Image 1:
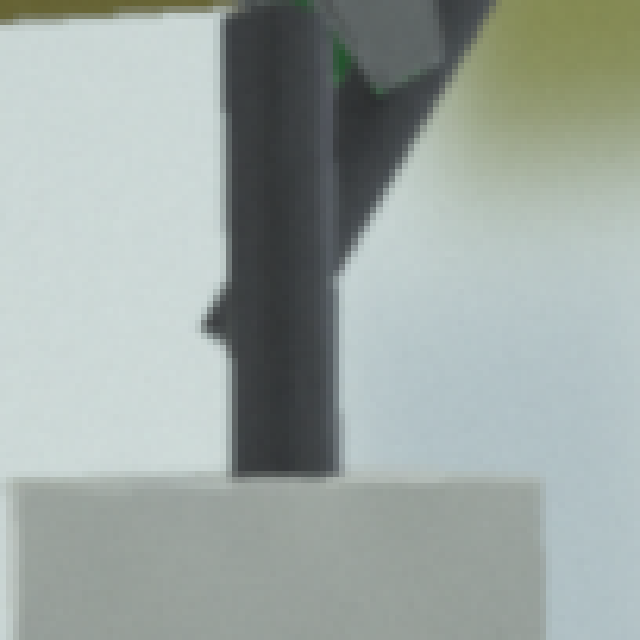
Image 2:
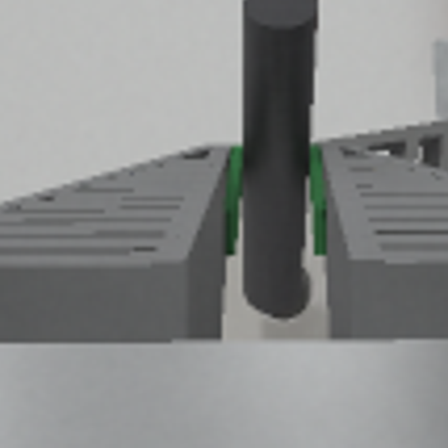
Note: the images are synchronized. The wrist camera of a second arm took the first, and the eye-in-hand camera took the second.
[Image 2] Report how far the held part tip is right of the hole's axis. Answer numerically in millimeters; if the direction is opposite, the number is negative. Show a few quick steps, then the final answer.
Tip at [272, 287], hole at [283, 288]
Gap along the axis ≈ 8.9 mm
Pushed straight in, it lands at [272, 291]
Its miss has a component of 11.1 px left
Scale that way ≈ 7.98 px/mm
Offset = 11.1 / 7.98 = 1.4 mm
=> -1.4
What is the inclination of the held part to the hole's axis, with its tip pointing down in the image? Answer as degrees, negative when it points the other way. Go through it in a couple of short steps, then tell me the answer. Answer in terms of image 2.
Tip at [272, 287]
30 mm back along its center line: [277, 117]
If it were straight, that would be at [273, 272]
The difference has a component of 160.3 px up in the image
At about 10.26 px/mm, that's 160.3 / 10.26 = 15.6 mm
Its rear end leans asin(15.6 / 30) = 31° that way, so its tip points down in the image
=> +31
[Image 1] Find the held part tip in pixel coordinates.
[240, 351]
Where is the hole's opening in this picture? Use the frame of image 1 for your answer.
[250, 474]
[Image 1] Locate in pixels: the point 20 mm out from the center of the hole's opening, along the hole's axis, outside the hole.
[243, 196]
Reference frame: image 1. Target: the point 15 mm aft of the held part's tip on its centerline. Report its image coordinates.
[341, 174]
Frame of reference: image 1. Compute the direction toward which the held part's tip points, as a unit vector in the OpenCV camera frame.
[-0.49, 0.87, -0.06]
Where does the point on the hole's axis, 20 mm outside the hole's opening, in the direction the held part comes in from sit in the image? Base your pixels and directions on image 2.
[285, 279]
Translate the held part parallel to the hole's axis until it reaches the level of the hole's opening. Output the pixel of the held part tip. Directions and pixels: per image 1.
[243, 473]
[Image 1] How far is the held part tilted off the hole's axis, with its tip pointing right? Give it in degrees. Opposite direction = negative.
-31
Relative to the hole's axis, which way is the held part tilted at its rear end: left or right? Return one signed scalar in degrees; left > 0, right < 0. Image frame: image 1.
-31
